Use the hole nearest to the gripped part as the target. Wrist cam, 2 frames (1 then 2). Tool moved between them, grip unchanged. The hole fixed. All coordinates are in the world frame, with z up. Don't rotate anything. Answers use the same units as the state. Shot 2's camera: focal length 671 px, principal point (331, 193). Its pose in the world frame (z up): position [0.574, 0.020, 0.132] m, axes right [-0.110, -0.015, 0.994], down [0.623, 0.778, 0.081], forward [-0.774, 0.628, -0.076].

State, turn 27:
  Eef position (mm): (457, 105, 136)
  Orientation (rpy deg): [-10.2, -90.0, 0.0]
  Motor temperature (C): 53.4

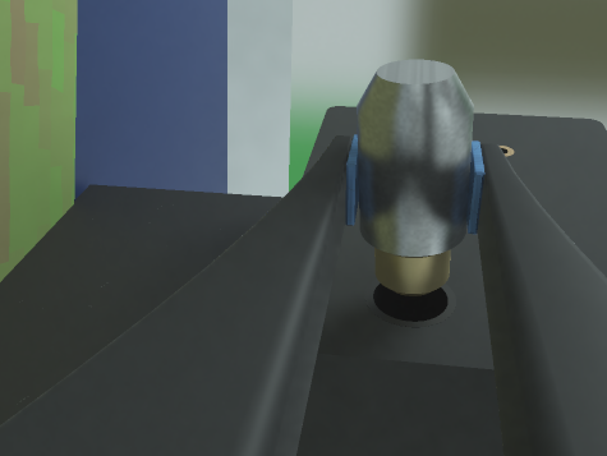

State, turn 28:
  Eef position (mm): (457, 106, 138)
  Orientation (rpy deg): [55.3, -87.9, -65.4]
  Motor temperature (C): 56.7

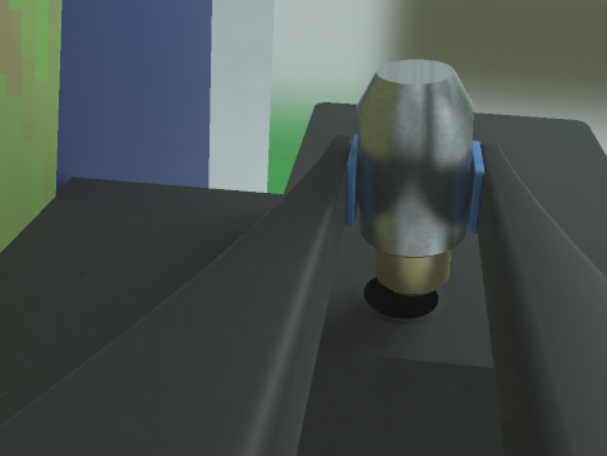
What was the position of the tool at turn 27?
(457, 105, 136)
